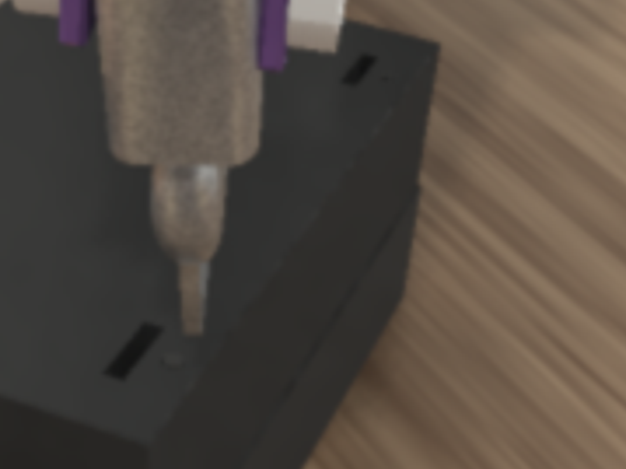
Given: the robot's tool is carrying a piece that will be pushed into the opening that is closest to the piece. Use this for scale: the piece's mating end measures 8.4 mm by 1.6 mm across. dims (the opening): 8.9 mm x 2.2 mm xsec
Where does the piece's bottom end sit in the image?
(196, 301)
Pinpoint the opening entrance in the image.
(134, 350)
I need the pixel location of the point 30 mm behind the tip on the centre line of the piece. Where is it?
(183, 37)
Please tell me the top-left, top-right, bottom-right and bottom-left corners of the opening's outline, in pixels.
(144, 321), (164, 328), (123, 380), (102, 373)
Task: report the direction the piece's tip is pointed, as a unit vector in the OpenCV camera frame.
[-0.01, 0.74, 0.67]
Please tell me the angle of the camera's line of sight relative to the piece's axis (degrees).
43°
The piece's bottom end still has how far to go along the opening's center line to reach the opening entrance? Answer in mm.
7.7 mm
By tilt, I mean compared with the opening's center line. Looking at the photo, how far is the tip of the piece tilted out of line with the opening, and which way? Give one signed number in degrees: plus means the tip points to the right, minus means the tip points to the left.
6°
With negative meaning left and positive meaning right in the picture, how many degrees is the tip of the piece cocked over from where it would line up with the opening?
6°
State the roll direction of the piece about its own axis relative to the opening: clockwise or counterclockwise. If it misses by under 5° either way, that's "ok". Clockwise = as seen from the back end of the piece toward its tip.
Counterclockwise
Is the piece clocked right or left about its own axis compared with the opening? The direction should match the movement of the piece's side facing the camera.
Right
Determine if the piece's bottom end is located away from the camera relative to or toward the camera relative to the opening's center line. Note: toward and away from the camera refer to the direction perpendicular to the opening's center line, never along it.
Toward
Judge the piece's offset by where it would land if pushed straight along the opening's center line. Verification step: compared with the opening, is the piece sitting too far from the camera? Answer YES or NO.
NO
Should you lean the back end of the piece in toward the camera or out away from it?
away
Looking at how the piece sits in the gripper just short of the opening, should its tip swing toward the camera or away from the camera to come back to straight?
Its tip should swing 12° toward the camera.
